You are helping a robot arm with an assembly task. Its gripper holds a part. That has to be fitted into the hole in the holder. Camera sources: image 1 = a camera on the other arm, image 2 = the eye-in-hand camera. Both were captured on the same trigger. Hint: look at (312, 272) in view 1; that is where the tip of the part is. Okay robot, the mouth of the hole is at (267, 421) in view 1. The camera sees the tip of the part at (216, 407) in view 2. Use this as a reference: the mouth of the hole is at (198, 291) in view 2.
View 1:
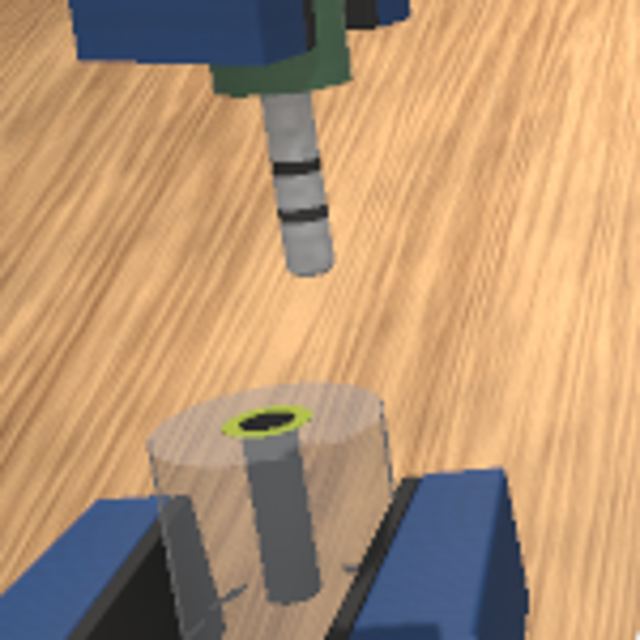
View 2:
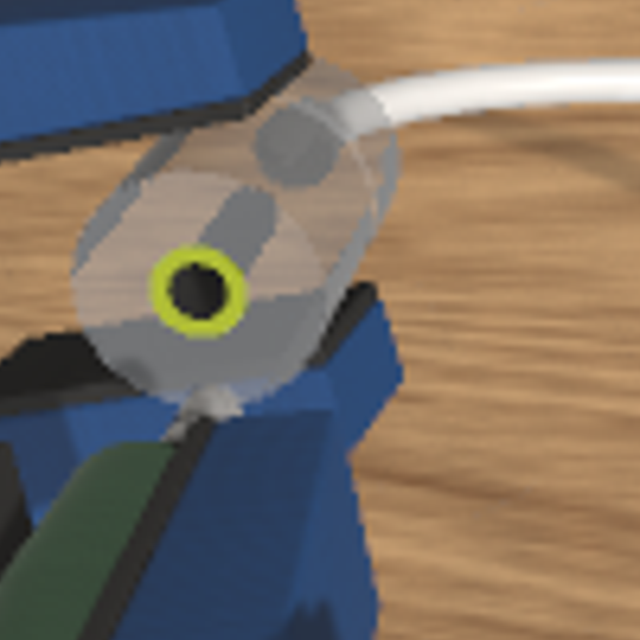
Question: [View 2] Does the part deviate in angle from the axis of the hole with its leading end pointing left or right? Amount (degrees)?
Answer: 0°
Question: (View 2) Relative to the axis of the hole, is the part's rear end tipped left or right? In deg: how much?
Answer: 0°
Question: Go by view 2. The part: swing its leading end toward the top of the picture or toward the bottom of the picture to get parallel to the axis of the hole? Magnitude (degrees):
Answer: 0°
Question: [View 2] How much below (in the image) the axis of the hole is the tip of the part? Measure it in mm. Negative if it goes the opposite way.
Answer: +3
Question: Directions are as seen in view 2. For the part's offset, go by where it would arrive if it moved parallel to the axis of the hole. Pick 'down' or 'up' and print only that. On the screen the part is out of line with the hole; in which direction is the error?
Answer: down
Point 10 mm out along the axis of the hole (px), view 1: (247, 292)
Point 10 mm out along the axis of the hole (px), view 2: (154, 356)
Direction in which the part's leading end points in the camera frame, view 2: [0.05, -0.30, 0.95]
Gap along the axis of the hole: 10 mm
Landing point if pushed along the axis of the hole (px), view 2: (258, 336)
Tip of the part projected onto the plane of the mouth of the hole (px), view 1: (331, 405)
